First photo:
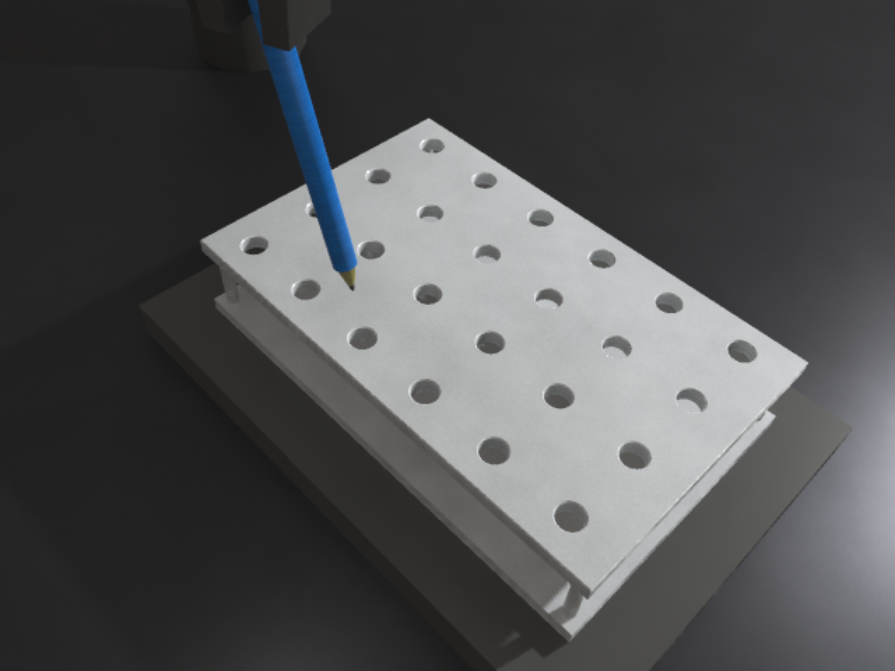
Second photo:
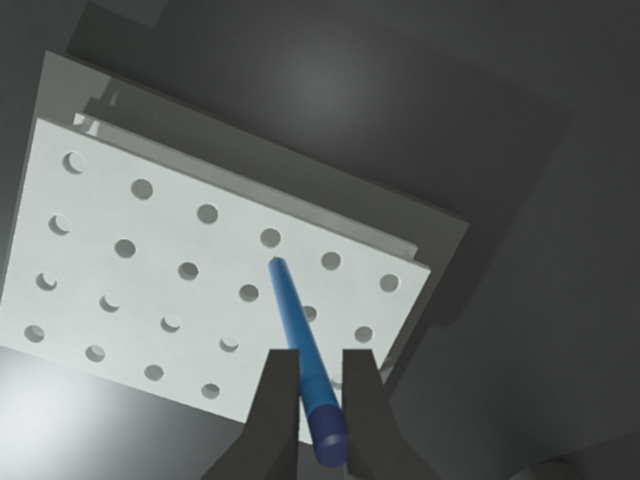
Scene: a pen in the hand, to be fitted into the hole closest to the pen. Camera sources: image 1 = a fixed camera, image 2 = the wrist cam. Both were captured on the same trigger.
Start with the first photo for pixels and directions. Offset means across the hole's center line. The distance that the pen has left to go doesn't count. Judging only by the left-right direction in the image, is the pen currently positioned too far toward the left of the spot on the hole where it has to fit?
Yes

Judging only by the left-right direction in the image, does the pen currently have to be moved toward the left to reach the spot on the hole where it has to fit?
No

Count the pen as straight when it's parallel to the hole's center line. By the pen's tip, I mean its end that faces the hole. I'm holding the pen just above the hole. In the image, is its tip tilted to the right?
Yes

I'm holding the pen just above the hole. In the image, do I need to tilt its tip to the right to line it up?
No

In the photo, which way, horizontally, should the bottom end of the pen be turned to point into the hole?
Left

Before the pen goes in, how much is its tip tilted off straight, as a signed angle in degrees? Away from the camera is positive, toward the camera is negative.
-5.4°

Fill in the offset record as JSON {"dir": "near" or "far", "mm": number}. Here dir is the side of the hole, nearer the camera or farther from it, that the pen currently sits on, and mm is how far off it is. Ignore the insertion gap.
{"dir": "far", "mm": 3}

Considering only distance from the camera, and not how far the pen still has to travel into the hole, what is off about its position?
It is too far from the camera

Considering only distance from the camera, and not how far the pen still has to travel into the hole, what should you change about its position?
Move it closer to the camera
